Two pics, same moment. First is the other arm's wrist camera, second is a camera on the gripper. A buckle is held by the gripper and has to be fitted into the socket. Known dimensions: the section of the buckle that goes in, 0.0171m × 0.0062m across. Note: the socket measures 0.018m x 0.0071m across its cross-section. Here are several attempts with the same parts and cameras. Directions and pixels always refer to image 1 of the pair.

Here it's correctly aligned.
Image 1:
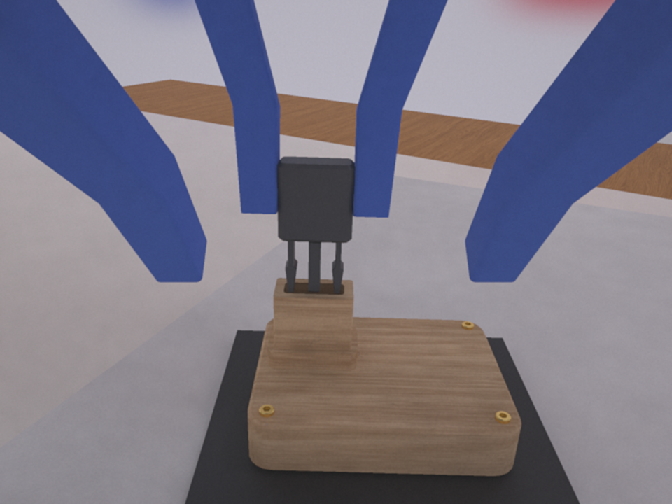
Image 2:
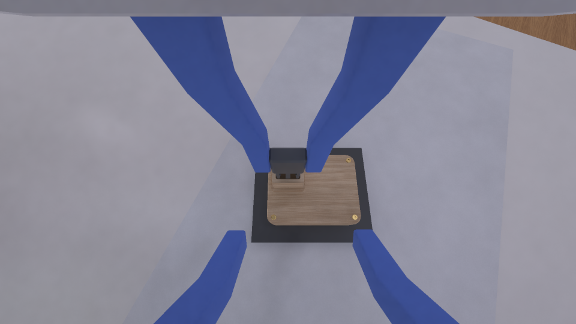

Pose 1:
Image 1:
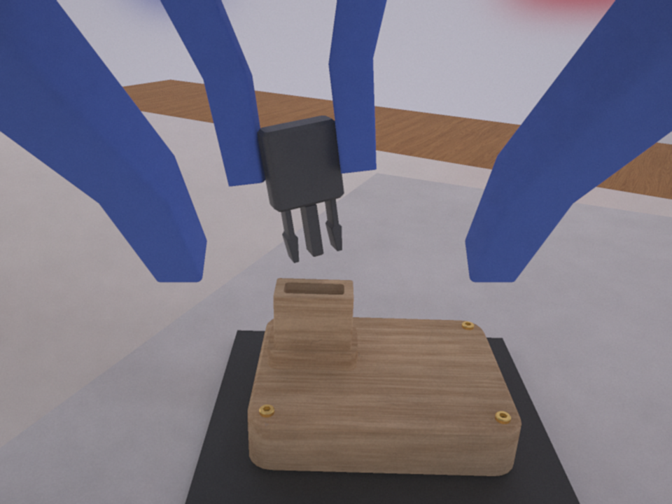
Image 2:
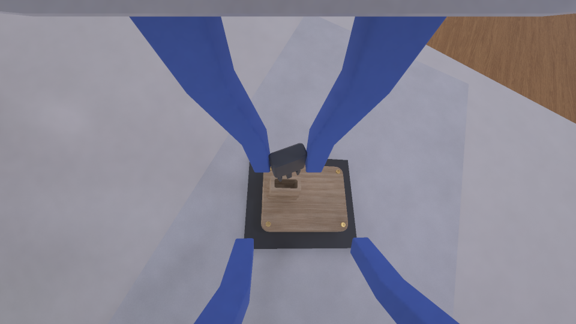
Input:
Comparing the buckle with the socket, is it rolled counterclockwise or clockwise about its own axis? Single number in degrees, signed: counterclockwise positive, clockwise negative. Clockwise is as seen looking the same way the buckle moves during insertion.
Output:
21
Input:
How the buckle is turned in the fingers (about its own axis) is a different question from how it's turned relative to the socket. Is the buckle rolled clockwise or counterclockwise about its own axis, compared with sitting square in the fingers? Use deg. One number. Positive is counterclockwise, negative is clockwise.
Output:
21
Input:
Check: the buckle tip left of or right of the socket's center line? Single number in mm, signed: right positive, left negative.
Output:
0
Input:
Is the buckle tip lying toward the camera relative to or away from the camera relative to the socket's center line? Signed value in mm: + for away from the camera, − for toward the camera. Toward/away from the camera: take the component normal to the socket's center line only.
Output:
4
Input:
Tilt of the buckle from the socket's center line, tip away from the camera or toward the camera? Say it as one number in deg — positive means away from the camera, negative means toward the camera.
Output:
1
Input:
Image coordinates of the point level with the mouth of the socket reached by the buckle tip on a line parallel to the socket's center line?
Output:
(314, 281)
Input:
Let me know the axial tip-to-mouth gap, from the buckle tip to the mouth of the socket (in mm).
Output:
10 mm

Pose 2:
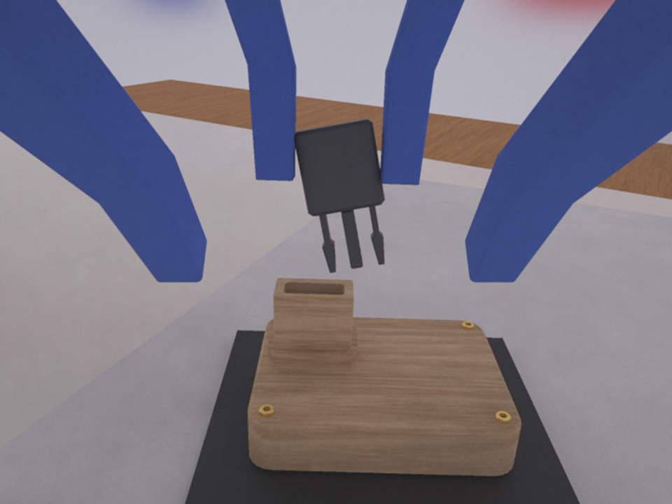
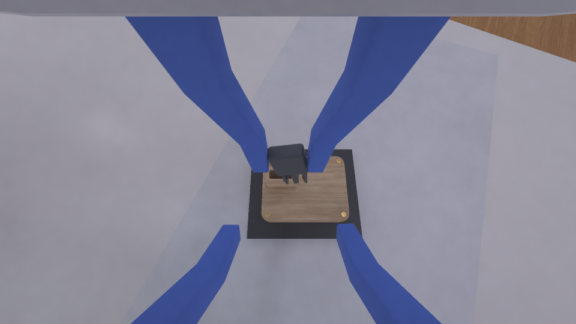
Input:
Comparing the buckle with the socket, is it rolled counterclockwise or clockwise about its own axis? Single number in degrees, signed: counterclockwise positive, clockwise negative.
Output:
0
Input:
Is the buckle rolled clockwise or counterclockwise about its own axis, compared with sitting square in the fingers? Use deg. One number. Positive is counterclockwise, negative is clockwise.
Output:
-1
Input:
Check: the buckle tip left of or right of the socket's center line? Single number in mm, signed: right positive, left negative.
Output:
12
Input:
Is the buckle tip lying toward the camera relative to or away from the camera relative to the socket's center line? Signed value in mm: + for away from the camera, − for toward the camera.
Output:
-7
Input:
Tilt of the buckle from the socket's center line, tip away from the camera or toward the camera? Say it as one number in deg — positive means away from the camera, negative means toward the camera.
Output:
-10
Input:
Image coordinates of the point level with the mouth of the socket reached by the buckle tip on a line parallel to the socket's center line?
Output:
(355, 301)
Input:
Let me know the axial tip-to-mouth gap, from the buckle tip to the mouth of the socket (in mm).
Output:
12 mm

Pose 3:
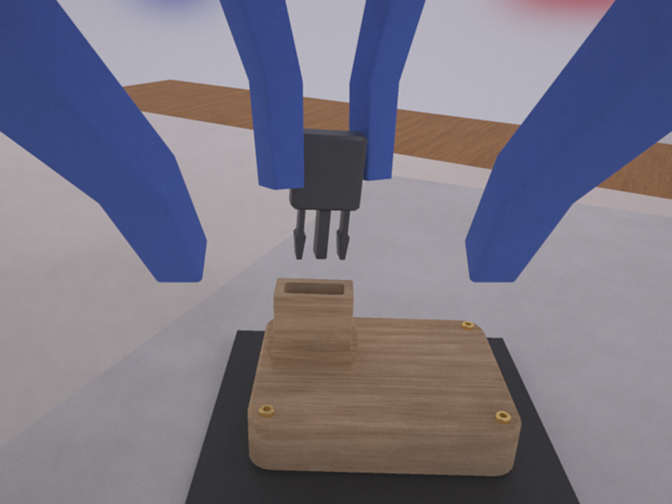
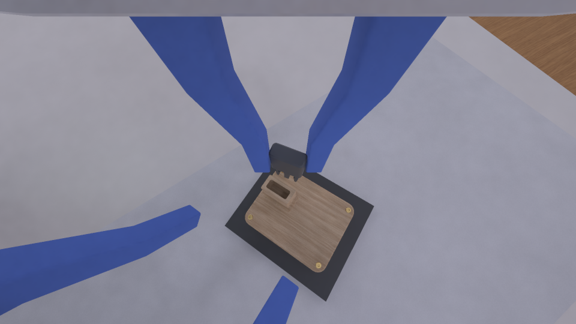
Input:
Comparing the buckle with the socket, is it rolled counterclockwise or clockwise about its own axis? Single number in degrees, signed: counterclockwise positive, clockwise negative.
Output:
11
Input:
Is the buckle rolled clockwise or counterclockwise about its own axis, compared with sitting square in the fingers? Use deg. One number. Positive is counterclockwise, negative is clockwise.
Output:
-22
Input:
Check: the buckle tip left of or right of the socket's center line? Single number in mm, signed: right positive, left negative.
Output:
1
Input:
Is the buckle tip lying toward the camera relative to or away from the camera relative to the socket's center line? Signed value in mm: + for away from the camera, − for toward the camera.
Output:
12
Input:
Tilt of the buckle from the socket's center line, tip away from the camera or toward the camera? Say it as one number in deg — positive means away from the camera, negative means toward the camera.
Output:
-1
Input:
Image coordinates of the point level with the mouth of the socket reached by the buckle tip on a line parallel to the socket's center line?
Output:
(319, 270)
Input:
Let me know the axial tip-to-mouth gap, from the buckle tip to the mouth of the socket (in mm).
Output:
5 mm
